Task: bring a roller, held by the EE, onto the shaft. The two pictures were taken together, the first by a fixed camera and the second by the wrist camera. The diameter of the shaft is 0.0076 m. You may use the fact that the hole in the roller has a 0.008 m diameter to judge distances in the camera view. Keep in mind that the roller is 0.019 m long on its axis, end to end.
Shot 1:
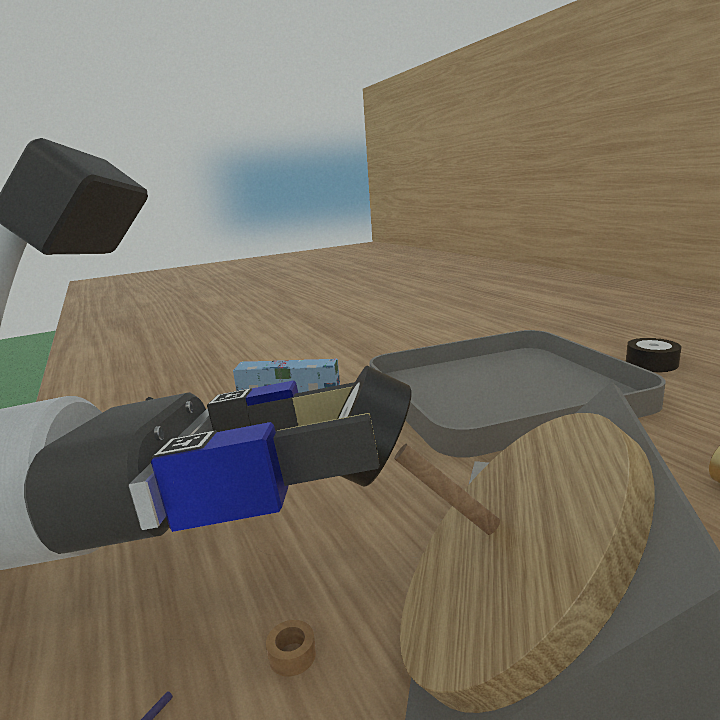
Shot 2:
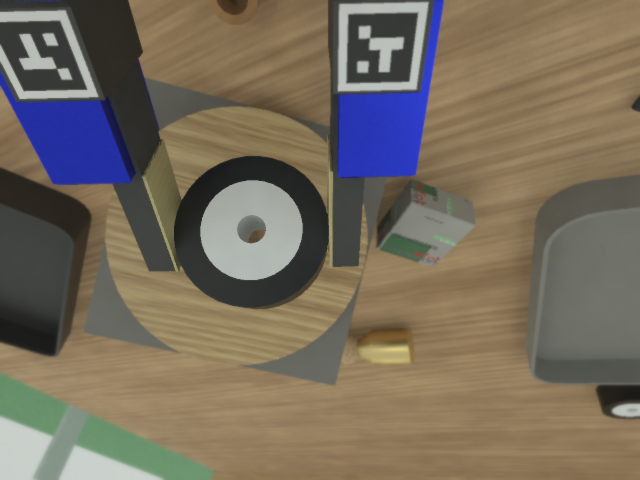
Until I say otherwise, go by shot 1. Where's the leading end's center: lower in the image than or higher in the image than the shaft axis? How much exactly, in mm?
1.5 mm higher

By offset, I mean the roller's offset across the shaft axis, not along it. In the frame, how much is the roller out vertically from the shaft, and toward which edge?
1.5 mm, toward the top edge

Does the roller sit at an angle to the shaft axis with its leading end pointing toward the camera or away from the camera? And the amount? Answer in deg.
1° away

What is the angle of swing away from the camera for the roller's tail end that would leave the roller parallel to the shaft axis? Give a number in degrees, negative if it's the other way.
+1

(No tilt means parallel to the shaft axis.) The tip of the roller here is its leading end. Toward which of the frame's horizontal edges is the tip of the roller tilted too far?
Toward the top edge

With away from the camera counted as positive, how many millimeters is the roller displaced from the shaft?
4.3 mm

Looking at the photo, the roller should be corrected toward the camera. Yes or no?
Yes
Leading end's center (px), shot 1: (387, 435)
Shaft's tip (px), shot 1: (400, 451)
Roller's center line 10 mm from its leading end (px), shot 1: (364, 425)
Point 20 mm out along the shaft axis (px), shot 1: (360, 418)
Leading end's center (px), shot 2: (260, 241)
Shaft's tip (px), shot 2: (248, 239)
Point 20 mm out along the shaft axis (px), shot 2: (242, 242)
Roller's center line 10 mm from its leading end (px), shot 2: (256, 235)
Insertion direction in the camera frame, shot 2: [-0.08, -0.04, 1.00]
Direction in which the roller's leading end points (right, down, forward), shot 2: [0.00, 0.19, 0.98]
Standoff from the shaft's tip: 7.1 mm
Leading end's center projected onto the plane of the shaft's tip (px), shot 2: (262, 240)
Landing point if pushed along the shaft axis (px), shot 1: (401, 446)
